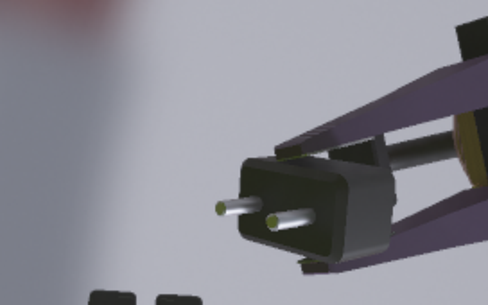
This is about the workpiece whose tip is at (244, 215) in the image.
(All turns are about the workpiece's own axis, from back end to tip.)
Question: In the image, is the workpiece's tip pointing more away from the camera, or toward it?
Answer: toward

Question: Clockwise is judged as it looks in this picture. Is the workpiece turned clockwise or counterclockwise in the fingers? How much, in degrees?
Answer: 17° clockwise

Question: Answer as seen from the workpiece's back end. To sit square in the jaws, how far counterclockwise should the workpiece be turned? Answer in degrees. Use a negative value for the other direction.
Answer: -17
